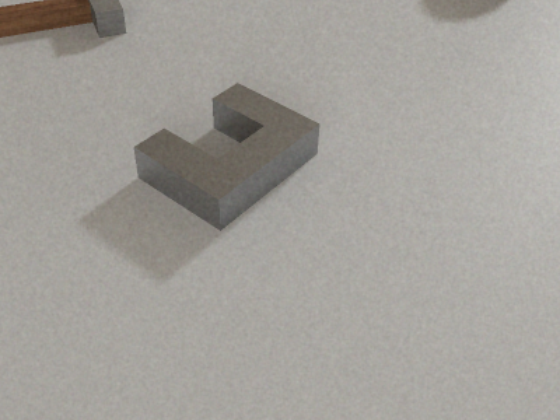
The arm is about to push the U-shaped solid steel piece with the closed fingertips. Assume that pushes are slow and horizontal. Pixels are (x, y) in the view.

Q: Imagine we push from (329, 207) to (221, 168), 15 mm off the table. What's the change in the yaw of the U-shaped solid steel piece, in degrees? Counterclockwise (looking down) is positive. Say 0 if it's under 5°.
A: -26
